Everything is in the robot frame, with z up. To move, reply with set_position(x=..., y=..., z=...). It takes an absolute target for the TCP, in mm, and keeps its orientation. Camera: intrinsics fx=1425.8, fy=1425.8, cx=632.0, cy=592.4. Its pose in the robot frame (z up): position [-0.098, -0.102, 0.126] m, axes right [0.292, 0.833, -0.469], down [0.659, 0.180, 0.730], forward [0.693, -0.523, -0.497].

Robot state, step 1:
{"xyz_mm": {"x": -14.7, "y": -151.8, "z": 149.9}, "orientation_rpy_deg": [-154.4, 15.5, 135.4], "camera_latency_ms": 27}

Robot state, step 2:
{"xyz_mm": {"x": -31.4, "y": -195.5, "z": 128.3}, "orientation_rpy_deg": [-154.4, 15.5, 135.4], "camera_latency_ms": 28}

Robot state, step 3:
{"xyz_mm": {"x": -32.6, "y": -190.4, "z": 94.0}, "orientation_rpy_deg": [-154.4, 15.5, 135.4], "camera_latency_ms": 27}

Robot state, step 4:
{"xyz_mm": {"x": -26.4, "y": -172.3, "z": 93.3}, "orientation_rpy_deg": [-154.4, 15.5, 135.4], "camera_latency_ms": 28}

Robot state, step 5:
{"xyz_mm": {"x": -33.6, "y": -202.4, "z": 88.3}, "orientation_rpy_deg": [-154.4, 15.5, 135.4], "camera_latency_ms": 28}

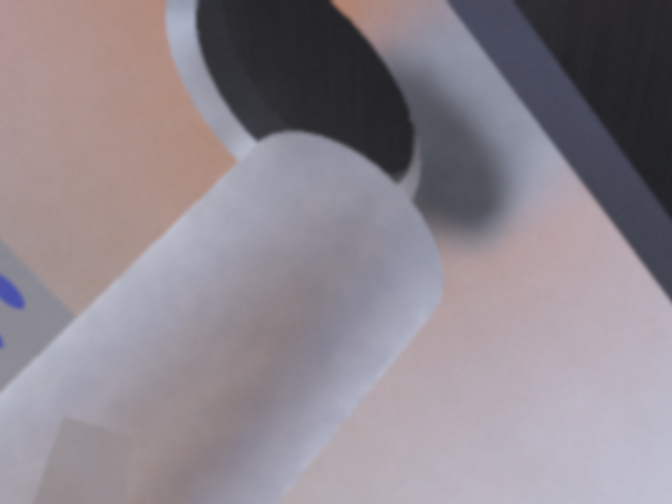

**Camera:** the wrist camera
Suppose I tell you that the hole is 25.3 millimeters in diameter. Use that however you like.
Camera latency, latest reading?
28 ms
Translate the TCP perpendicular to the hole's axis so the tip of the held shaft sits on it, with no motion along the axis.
set_position(x=-44.2, y=-208.1, z=88.3)
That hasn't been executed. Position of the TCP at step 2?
{"x": -31.4, "y": -195.5, "z": 128.3}
